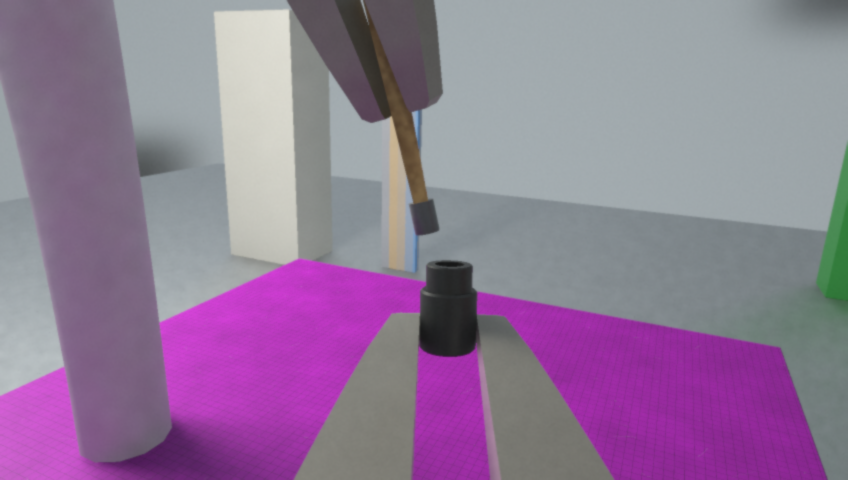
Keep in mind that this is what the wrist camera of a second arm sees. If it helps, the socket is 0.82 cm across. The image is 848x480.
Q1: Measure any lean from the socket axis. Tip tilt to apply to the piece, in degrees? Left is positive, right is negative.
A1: +13°

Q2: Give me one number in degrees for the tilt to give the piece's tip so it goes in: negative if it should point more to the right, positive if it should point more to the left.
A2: +13°

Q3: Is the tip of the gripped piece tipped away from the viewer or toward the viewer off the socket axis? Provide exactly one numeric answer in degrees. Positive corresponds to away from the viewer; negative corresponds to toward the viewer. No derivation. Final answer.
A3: 2

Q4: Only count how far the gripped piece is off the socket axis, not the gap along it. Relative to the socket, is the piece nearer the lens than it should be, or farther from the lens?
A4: Farther

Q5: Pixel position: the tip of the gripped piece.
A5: [427, 232]

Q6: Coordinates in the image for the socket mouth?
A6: [449, 264]

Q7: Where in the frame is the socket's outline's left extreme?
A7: [434, 263]

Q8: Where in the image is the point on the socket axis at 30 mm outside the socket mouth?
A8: [452, 154]

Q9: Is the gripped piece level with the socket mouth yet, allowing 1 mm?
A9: no

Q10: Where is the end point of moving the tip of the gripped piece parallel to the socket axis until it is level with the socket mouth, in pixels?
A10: [427, 260]

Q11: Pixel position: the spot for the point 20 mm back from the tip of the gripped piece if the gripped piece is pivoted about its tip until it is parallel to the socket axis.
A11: [429, 161]
